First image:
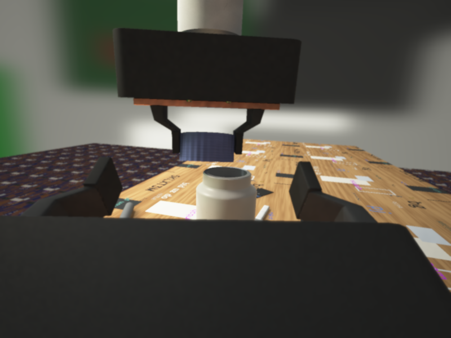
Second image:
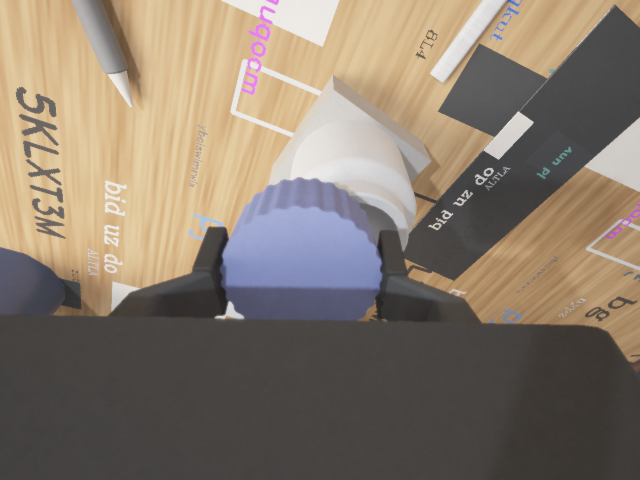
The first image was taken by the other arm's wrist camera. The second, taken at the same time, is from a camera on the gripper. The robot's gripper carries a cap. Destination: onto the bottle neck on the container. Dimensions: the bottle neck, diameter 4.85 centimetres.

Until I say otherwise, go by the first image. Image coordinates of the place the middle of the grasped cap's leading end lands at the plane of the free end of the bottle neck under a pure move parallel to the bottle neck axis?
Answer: (206, 170)
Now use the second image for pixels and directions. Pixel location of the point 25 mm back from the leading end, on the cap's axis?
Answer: (302, 277)
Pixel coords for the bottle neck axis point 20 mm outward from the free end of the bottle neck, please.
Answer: (355, 273)
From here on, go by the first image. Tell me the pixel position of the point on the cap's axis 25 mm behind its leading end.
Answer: (207, 136)
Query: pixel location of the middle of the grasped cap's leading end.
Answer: (206, 161)
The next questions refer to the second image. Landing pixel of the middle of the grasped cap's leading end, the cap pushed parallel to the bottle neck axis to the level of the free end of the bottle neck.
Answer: (305, 227)
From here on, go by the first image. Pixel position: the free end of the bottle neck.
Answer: (227, 171)
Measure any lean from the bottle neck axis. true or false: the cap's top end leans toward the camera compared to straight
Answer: false
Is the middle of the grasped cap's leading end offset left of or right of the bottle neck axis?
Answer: left
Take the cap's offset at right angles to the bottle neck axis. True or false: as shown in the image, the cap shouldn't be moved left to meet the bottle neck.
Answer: True
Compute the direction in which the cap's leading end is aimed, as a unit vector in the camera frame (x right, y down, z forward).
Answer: [-0.03, 1.00, 0.05]
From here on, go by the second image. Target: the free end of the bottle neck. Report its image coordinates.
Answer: (352, 241)
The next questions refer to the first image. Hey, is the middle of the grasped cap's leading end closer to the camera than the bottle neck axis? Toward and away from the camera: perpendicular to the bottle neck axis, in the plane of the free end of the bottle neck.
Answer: no
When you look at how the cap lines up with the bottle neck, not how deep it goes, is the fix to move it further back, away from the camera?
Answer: No
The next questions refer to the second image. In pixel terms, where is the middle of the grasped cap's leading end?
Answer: (304, 242)
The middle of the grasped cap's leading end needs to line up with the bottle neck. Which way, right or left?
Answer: right
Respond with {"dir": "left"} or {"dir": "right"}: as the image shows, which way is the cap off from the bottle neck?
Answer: {"dir": "left"}
